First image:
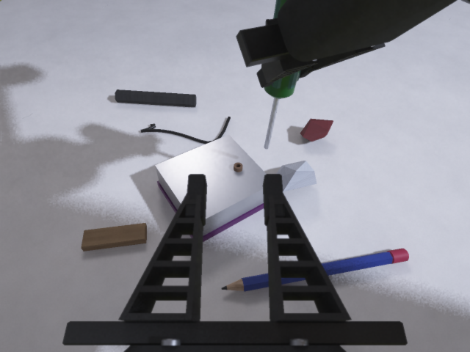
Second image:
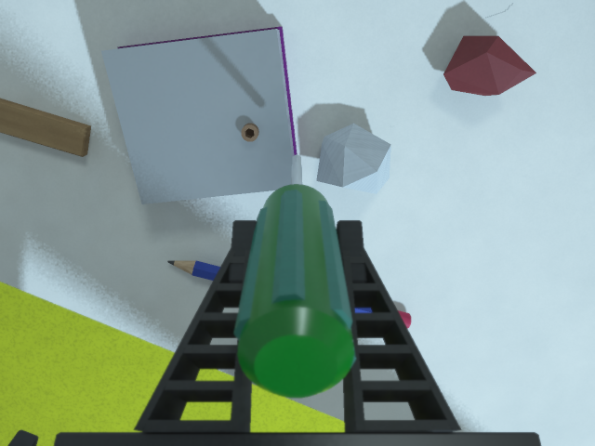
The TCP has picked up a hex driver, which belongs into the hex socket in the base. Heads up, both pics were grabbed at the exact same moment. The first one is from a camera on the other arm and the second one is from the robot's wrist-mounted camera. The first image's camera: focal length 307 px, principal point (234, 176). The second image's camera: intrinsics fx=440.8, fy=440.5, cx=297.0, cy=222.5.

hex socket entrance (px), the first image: (238, 165)
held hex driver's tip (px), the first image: (266, 147)
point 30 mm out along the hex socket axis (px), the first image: (239, 138)
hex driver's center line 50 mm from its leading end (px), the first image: (277, 94)
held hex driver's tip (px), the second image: (296, 158)
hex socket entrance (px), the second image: (249, 133)
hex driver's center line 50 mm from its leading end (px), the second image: (296, 210)
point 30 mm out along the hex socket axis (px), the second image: (240, 149)
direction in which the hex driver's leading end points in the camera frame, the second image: [0.00, -0.43, 0.90]
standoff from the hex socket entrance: 17 mm
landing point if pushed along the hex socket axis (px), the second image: (297, 148)
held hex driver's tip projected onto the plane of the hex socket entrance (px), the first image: (263, 163)
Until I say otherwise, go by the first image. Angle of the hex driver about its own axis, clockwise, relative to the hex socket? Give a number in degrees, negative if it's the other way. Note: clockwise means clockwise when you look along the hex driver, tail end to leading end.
+7
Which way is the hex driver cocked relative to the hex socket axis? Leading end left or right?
left
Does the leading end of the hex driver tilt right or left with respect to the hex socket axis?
left
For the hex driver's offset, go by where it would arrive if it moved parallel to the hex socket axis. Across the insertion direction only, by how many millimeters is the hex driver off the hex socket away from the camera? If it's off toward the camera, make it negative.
+6 mm
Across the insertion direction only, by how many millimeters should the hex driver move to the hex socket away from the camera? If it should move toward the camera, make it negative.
-6 mm
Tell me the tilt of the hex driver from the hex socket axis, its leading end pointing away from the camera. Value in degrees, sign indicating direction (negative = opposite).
+2
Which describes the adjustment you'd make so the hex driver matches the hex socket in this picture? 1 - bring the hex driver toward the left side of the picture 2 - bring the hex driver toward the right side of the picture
1
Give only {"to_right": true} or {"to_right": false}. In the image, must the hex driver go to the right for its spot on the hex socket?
{"to_right": false}
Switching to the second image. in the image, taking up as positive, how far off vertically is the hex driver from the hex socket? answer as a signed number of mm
-7 mm
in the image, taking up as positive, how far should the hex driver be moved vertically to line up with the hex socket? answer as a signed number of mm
+7 mm
